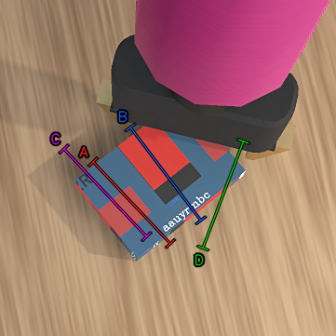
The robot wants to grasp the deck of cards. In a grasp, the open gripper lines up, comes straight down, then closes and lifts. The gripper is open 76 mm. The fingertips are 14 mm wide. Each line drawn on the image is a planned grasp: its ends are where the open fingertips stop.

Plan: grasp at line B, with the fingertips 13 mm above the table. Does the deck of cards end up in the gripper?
Yes
